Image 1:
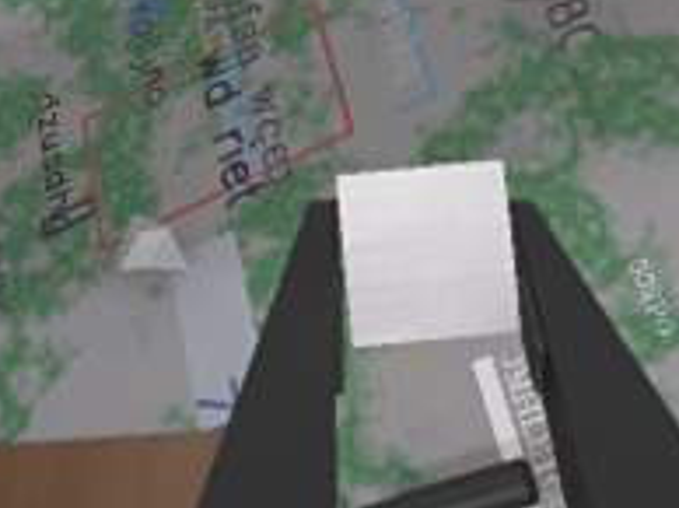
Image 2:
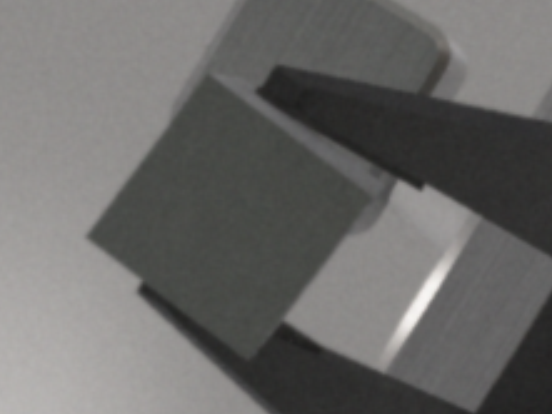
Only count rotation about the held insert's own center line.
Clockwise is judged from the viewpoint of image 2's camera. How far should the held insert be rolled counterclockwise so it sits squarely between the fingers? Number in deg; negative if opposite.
5
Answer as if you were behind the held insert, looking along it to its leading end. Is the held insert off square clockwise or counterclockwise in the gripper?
counterclockwise
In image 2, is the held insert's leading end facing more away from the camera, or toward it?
toward
